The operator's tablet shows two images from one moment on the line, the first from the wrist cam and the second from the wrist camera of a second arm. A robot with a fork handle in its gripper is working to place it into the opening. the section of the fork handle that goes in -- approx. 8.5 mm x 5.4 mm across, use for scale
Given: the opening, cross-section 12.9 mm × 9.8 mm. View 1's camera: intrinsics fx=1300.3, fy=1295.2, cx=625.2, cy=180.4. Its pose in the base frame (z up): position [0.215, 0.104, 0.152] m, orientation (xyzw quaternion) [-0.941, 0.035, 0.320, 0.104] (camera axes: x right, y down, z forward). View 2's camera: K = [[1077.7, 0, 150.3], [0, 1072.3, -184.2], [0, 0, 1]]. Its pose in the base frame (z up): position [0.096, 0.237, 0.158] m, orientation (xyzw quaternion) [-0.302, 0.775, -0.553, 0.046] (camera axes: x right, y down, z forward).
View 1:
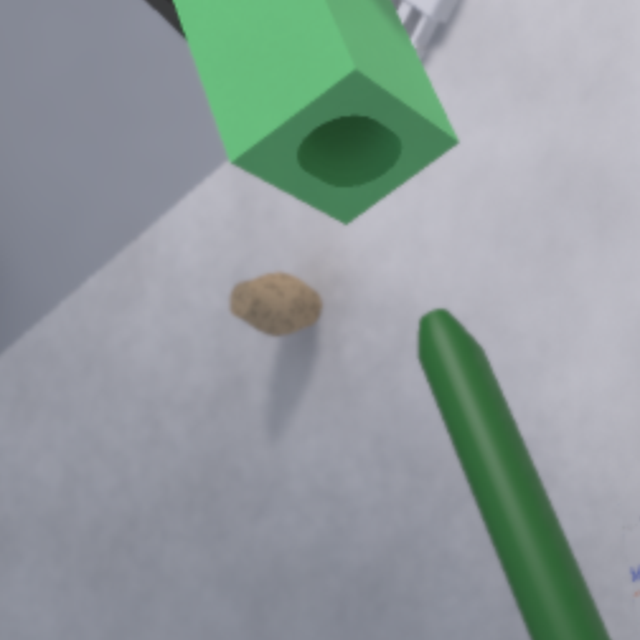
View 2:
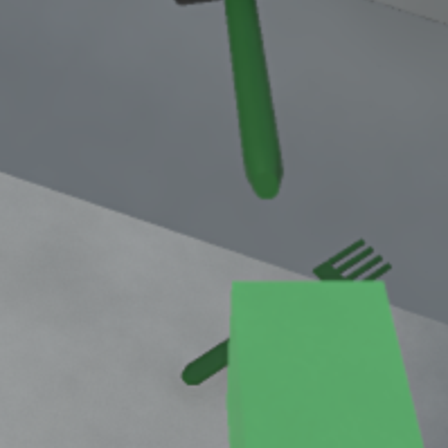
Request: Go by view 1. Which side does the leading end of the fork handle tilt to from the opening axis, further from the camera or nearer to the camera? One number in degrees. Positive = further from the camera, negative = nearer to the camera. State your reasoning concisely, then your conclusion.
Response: Leading end at (438, 322)
30 mm back along its center line: (552, 595)
If it were straight, that would be at (556, 598)
The difference has a component of 4.5 px nearer to the camera
At about 3.52 px/mm, that's 4.5 / 3.52 = 1.3 mm
Its rear end leans asin(1.3 / 30) = 2° that way, so its leading end points further from the camera
=> 2
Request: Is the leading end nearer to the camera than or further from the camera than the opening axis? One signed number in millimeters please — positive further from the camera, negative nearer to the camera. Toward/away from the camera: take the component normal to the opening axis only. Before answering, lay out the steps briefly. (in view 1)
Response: View 1: leading end at (438, 322), opening at (350, 152)
View 2: leading end at (266, 186), opening at (302, 344)
Let g be the gap along the axis, d the offset away from view 1's camera, and s the offset to the right in view 1
s ≈ 1.5 mm
In view 1 it looks 18.8 mm out along the axis: 0.79 g + 0.61 d = 18.8
In view 2 it looks 19.6 mm out along the axis: 0.78 g - 0.61 d - 0.15 s = 19.6
Solving: g = 24.6 mm, d = -1.0 mm
=> -1.0
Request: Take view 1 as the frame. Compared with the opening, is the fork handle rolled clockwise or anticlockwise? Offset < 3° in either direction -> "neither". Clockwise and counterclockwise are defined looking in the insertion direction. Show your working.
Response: Across its leading end, its midline runs from (424, 330) to (452, 314)
Matched to the opening, that would run from (425, 331) to (450, 313)
So it's rolled about 9° clockwise
=> Clockwise
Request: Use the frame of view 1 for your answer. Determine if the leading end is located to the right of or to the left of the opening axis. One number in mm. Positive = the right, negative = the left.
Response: 1.5
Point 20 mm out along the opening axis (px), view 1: (411, 296)
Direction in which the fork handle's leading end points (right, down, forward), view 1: [-0.41, -0.72, 0.56]
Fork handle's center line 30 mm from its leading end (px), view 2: (246, 44)
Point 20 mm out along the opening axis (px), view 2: (282, 213)
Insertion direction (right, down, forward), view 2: [0.00, 0.42, -0.91]
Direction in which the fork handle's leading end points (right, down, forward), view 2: [0.01, 0.46, -0.89]
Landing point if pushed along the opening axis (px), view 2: (287, 342)
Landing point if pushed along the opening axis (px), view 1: (361, 141)
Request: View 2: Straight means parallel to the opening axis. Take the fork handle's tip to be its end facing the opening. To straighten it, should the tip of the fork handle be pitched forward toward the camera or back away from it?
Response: The tip should be pitched forward toward the camera.
